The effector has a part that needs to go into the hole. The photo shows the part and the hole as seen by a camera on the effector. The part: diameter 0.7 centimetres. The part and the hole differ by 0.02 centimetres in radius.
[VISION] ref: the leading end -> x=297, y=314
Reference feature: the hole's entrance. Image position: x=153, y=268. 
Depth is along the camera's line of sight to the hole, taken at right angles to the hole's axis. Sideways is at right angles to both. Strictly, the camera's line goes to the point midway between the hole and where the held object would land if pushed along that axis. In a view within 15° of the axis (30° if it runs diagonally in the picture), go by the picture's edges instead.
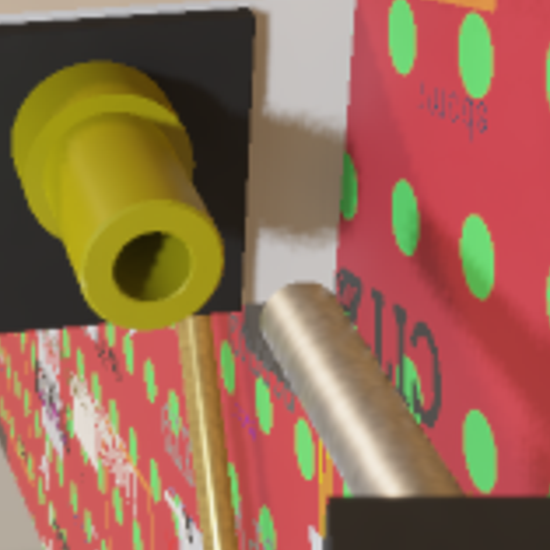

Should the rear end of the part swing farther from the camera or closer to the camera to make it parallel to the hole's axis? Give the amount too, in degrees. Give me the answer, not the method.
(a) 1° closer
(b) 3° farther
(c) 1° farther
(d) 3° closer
b

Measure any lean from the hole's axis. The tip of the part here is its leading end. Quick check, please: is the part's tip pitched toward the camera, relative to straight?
No

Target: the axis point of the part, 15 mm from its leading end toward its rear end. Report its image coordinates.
x=351, y=402

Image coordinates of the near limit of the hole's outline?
x=137, y=238

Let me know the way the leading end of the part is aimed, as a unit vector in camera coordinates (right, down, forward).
[-0.16, -0.37, 0.91]

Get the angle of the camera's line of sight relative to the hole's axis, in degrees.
32

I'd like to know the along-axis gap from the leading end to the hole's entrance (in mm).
15.5

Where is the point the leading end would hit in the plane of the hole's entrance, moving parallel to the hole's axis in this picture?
x=249, y=230
